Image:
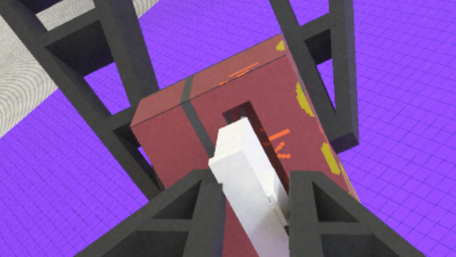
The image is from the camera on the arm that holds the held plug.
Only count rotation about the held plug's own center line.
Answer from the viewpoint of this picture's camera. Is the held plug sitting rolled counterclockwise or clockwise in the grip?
counterclockwise
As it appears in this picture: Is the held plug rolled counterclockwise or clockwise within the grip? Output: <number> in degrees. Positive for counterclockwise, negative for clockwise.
26
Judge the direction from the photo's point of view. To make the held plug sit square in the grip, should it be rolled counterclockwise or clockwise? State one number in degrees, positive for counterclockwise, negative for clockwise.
-26
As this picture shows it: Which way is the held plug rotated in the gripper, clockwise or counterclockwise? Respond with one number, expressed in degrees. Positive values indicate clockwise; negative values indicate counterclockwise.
-26
